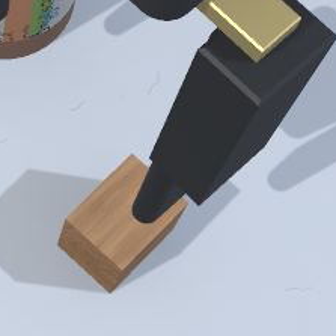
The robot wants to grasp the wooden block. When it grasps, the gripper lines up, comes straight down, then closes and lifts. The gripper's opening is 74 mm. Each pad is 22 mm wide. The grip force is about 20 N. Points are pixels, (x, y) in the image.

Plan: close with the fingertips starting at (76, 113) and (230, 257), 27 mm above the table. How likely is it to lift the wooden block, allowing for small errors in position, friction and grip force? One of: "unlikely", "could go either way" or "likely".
could go either way
